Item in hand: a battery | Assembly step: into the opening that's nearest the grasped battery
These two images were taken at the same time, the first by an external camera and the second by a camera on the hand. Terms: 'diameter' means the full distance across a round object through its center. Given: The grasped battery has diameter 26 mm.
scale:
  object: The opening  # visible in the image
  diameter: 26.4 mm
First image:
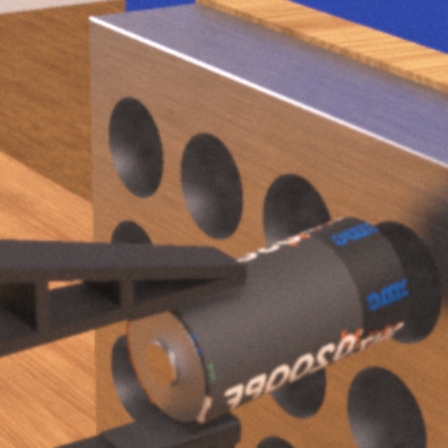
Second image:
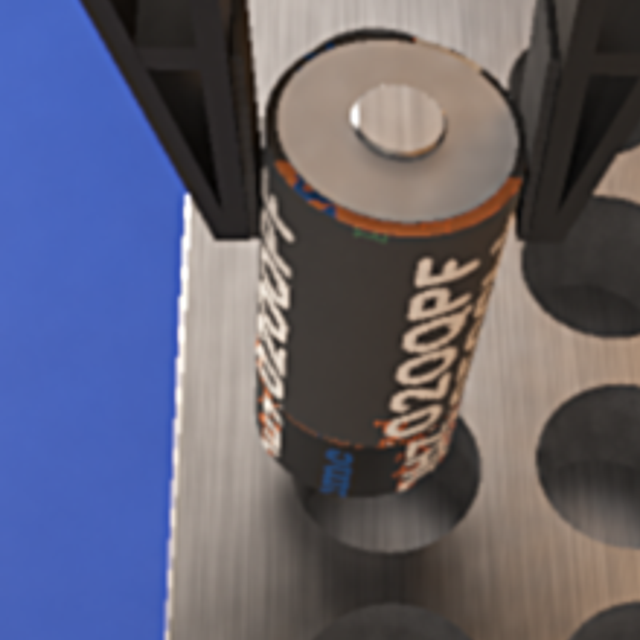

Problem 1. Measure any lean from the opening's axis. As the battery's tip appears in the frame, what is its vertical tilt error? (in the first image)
Tip tilted up
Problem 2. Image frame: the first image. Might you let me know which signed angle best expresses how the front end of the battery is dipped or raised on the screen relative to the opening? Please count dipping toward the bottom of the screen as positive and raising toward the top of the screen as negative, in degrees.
-6°
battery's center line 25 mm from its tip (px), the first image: [270, 318]
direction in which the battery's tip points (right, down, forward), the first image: [0.76, -0.33, 0.56]
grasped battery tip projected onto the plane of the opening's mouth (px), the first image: [405, 266]
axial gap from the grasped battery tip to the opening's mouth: 11.2 mm
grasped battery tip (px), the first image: [364, 277]
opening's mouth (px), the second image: [387, 465]
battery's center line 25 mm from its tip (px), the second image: [373, 291]
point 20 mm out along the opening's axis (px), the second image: [390, 388]
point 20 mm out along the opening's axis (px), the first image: [324, 304]
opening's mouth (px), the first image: [397, 282]
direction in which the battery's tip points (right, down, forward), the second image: [-0.14, 0.44, 0.89]
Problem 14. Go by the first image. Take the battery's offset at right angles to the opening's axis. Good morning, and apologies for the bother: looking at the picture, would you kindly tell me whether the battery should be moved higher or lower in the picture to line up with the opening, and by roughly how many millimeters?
Lower, by 2.9 mm
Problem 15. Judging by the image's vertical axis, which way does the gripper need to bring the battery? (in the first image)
Down
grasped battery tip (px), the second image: [354, 412]
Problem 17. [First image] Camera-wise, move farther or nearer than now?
Farther
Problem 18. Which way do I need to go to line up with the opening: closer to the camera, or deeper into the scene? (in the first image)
Deeper into the scene.
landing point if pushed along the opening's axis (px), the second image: [355, 454]
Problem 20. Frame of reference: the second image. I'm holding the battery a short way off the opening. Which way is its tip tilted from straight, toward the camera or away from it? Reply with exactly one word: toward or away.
toward
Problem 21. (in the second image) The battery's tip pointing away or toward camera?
toward
